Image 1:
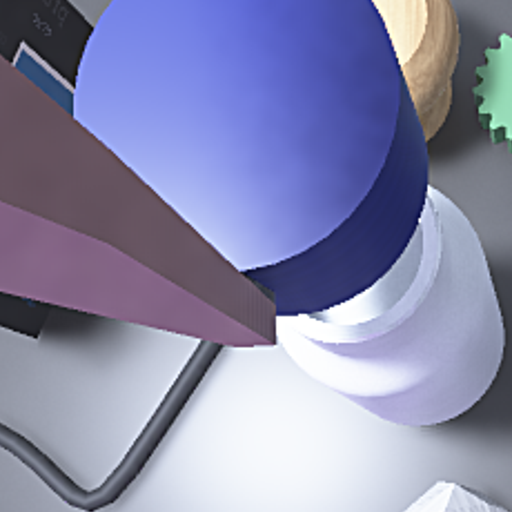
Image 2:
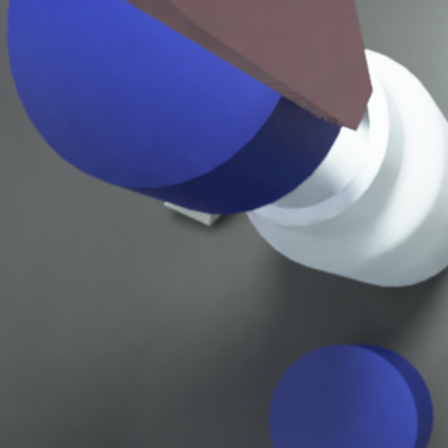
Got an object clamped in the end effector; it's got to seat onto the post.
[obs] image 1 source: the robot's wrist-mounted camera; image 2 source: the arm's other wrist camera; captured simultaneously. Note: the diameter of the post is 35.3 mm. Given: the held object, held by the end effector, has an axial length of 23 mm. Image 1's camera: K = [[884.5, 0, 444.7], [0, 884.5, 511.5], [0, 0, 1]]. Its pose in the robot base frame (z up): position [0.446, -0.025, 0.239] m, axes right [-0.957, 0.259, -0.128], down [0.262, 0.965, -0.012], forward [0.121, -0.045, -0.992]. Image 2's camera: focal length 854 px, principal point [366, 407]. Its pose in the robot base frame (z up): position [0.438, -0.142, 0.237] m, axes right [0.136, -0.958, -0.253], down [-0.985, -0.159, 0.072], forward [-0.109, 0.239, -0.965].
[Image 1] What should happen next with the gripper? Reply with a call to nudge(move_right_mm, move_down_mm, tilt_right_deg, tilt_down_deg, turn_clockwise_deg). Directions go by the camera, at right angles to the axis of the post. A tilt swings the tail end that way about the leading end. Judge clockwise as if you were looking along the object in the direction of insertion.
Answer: nudge(0.1, 0.0, 0, 0, 0)
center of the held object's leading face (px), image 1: [291, 177]
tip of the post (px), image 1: [344, 245]
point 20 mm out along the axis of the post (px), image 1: [314, 206]
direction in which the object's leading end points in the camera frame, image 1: [0.13, 0.01, 0.99]
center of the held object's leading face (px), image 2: [225, 78]
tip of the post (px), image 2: [295, 129]
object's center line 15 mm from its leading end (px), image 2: [179, 44]
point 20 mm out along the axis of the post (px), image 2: [254, 100]
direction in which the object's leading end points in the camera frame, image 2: [0.25, -0.07, 0.97]
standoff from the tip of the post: 32 mm
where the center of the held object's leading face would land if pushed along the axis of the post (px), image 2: [295, 129]
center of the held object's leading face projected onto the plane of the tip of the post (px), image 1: [344, 245]
